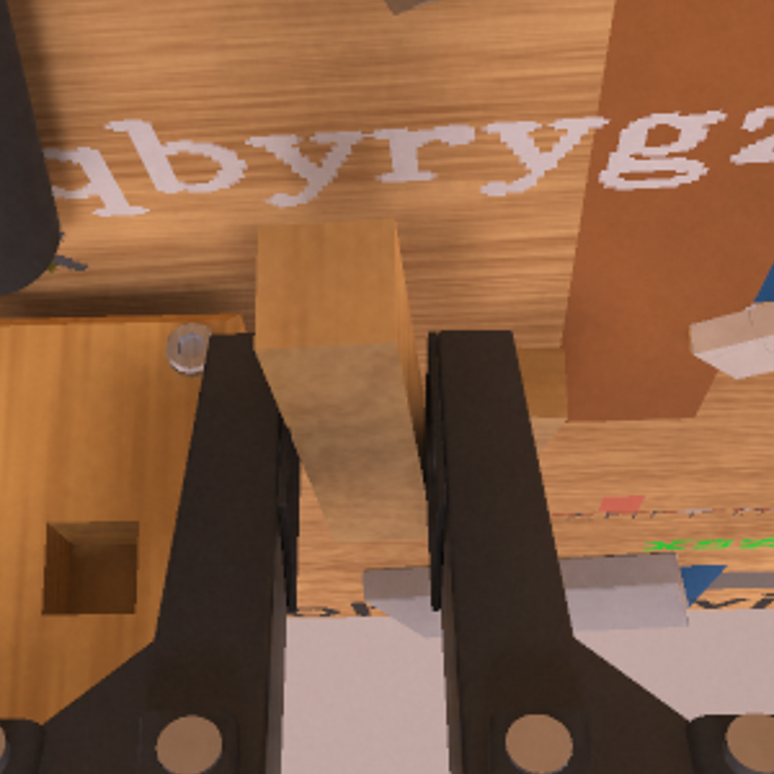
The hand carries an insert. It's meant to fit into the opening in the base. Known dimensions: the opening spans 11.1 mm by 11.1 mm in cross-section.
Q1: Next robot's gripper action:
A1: Tilt the insert's rear end 4.4 degrees right and 5.9 degrees down in the image, pivoting on its tip. Shift the insert 34.7 mm left and 5.9 mm down in the image. Then slide it straight in.
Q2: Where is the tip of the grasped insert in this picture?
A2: [384, 494]
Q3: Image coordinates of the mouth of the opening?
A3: [90, 567]
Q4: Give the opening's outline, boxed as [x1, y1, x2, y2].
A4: [41, 521, 139, 615]
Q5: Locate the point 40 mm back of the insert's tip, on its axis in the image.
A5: [338, 329]
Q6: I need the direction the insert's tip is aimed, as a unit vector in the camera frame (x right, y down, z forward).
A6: [0.13, 0.38, 0.92]
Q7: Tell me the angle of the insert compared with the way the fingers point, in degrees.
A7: 71.1 degrees
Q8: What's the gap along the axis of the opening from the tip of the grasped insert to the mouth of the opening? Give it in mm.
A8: 10.1 mm
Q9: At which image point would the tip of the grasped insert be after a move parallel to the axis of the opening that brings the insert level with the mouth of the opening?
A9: [385, 514]
